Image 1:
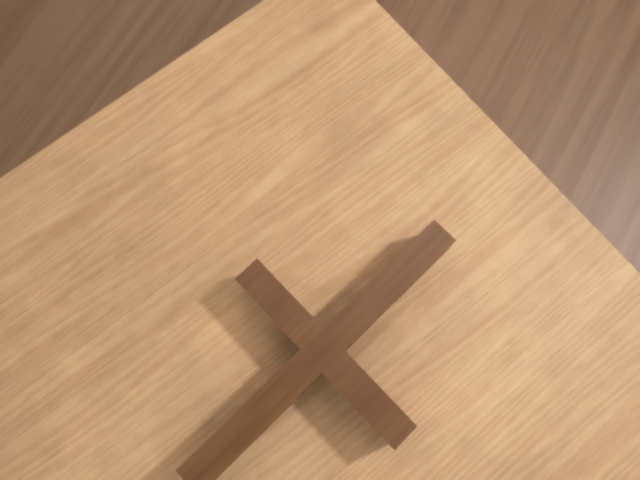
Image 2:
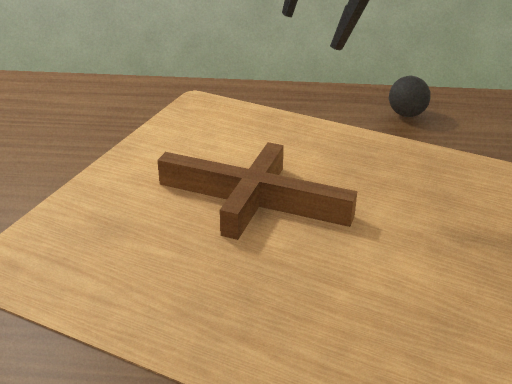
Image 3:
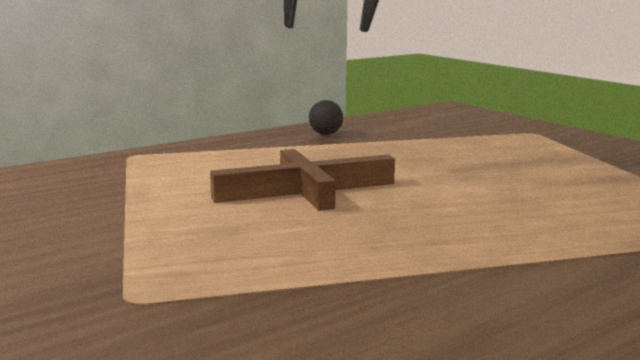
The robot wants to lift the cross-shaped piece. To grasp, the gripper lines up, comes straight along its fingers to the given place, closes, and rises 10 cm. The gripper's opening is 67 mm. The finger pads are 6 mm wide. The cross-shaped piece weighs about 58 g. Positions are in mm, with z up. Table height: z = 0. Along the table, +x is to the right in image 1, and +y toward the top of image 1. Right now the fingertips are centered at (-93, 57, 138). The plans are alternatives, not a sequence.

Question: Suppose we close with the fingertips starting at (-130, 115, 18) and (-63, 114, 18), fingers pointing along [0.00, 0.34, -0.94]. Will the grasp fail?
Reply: No.

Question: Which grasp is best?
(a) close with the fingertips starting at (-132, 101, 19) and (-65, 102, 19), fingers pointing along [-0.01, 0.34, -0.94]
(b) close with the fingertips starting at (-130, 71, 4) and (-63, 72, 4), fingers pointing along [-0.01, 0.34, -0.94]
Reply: (a)

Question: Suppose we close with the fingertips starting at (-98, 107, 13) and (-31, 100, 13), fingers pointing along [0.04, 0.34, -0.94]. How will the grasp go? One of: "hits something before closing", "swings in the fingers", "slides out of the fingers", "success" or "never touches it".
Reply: hits something before closing

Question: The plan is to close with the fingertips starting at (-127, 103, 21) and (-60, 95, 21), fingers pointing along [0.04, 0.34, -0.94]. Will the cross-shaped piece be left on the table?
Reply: No

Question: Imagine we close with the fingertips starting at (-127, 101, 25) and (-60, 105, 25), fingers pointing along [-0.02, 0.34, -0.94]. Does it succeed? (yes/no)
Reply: no

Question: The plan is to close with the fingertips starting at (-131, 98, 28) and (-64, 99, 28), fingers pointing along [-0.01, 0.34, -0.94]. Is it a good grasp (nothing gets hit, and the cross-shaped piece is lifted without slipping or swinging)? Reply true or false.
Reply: false

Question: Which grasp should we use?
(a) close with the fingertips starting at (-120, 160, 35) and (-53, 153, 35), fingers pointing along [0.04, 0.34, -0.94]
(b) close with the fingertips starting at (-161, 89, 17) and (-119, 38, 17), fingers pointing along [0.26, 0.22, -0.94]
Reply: (b)
